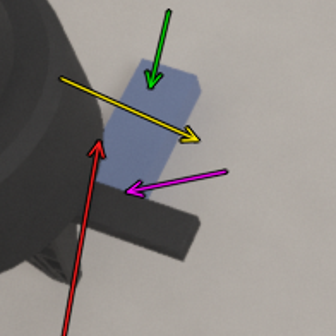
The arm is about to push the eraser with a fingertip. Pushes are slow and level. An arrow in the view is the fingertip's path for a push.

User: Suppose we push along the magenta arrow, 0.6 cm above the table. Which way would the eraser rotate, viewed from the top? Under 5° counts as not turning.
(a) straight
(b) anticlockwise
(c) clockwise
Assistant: c

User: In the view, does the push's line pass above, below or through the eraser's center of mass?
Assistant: Below it

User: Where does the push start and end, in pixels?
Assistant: From (225, 171) to (128, 191)
